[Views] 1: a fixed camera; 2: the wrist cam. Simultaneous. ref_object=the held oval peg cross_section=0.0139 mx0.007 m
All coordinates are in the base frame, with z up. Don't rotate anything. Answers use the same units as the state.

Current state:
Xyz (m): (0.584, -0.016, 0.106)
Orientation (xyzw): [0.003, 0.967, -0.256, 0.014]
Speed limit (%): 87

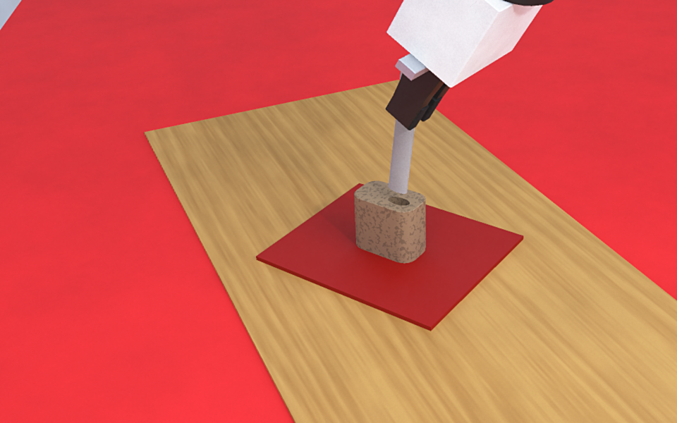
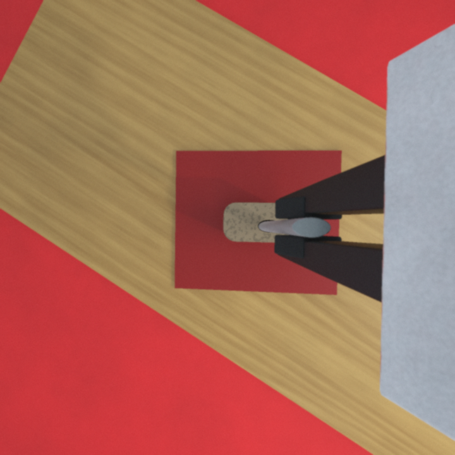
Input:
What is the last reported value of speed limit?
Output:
87%
